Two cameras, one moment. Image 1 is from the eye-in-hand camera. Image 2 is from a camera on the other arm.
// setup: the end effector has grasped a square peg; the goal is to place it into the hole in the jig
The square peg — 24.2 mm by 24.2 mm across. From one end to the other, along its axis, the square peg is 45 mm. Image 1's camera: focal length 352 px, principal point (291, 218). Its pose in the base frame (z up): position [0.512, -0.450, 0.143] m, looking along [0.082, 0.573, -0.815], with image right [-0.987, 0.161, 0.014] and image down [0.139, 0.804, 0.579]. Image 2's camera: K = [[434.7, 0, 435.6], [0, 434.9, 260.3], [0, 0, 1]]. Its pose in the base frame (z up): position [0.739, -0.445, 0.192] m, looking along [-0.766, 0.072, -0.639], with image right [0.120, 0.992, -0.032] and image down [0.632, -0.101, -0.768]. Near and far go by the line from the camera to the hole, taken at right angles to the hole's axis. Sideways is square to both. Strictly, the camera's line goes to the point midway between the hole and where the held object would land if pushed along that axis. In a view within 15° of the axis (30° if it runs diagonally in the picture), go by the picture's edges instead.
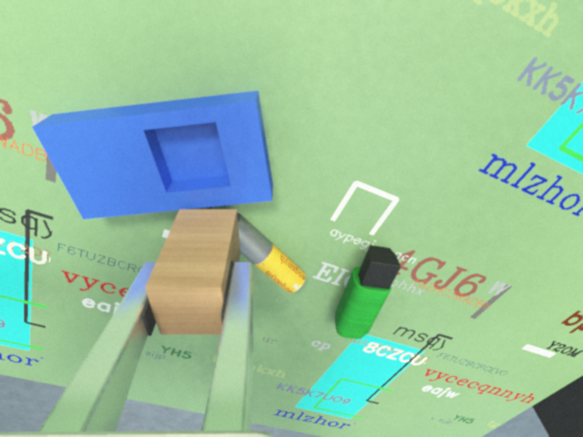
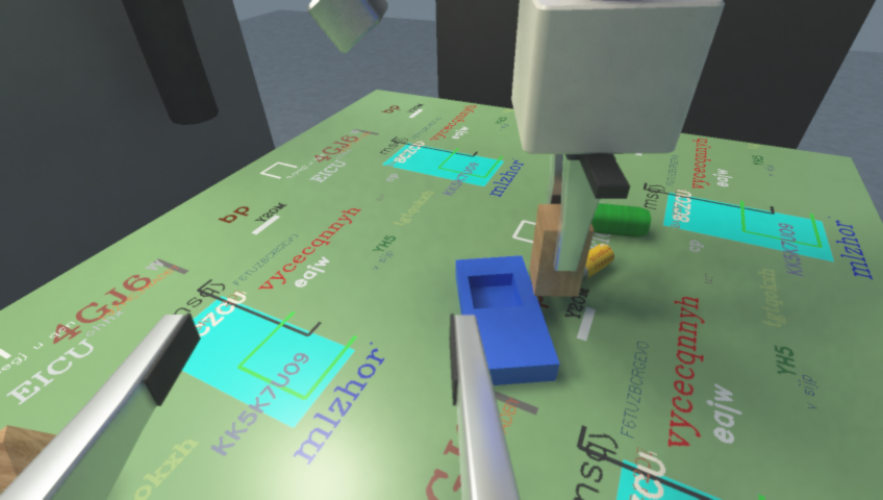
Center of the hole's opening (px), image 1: (189, 159)
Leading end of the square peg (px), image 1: (211, 232)
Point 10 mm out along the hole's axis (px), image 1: (183, 171)
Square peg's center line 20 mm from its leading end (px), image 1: (202, 262)
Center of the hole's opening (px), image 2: (494, 290)
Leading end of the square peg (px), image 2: (552, 281)
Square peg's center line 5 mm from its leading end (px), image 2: (554, 275)
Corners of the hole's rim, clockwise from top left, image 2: (467, 276), (512, 273), (523, 305), (473, 309)
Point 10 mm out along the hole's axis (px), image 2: (495, 277)
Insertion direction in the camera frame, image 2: [0.03, 0.77, 0.64]
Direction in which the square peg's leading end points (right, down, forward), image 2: [0.03, 0.77, 0.64]
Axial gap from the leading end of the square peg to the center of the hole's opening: 2.8 mm
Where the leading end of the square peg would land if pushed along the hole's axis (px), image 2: (552, 285)
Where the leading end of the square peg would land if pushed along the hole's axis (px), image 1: (212, 228)
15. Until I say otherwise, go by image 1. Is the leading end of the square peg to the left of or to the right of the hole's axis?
Right
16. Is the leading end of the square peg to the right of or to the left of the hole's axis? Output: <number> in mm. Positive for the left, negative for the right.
-18.5
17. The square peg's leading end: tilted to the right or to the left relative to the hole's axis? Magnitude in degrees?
0°
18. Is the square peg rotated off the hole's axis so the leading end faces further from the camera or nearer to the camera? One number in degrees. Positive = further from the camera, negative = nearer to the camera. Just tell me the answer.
0
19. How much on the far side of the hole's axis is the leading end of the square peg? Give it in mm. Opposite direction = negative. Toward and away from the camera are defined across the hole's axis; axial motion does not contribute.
28.9
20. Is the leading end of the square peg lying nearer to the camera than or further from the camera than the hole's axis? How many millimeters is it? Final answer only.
28.9 mm further
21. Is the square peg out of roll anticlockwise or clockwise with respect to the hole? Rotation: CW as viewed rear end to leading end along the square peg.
Clockwise
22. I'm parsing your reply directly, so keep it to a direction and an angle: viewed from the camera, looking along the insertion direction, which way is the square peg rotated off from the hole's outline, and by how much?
clockwise 7°
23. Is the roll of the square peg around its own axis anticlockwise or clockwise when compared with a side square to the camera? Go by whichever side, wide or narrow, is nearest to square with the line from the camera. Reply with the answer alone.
Anticlockwise
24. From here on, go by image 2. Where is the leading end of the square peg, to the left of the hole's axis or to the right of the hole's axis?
Right
